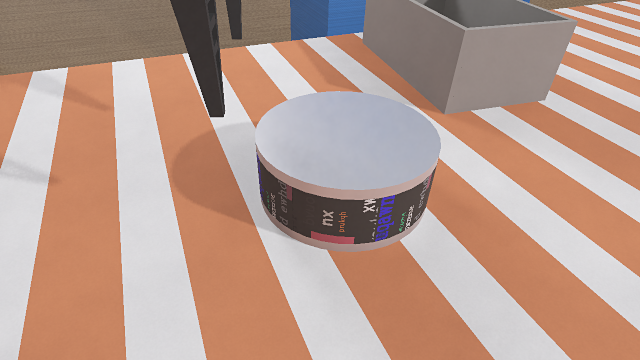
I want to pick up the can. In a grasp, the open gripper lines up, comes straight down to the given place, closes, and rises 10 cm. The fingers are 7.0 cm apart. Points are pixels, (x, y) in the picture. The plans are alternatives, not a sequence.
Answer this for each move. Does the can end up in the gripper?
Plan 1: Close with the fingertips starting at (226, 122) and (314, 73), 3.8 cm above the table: No.
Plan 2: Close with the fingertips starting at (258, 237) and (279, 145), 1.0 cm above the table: No.
